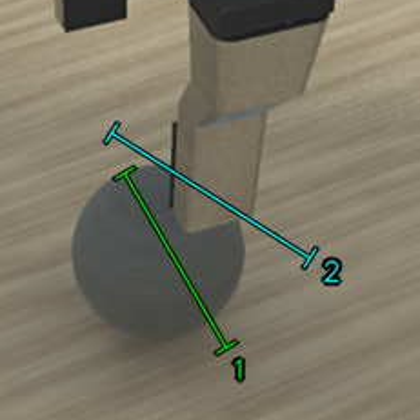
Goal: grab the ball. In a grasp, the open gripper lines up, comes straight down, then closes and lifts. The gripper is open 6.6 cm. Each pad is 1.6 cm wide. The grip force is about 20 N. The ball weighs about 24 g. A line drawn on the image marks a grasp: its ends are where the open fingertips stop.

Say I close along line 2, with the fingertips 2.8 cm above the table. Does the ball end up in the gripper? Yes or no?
No
